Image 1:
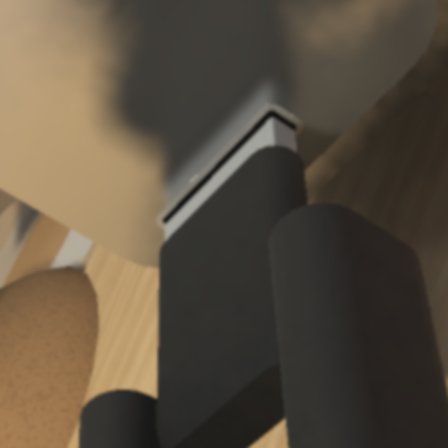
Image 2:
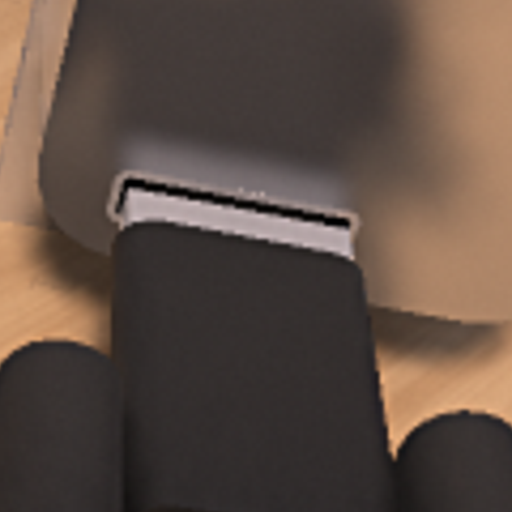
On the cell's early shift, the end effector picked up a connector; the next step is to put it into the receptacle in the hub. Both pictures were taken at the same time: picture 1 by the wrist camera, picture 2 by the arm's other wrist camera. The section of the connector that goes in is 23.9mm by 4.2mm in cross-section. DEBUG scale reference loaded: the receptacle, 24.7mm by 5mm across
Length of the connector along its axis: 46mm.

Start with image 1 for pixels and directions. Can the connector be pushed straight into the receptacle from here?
Yes. It's lined up and straight, so push it straight in.
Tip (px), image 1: (228, 179)
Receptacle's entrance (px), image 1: (227, 175)
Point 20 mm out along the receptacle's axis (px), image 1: (230, 268)
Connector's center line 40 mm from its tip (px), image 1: (236, 386)
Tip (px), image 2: (234, 223)
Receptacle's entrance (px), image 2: (233, 216)
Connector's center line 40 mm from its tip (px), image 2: (256, 497)
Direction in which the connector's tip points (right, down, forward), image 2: [0.00, -0.70, 0.71]
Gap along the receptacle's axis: 1 mm
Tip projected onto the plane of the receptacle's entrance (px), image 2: (234, 217)
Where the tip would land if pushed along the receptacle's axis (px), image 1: (227, 174)
